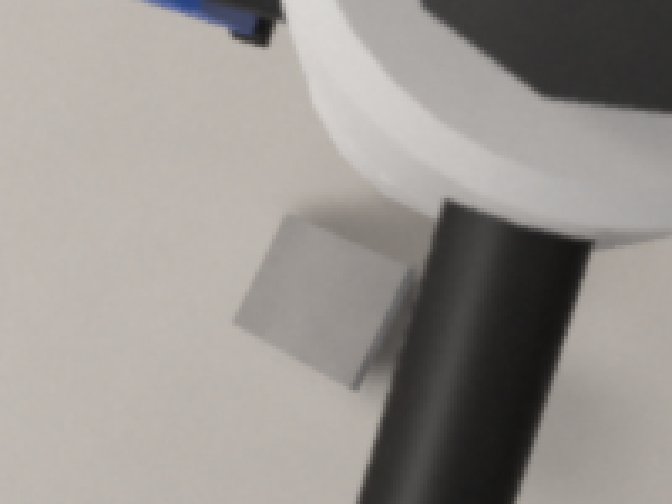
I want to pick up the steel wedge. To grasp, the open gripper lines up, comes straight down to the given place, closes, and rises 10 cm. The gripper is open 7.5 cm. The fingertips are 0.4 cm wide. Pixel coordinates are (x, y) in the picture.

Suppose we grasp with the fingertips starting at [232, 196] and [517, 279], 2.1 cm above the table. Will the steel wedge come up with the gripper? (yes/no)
no
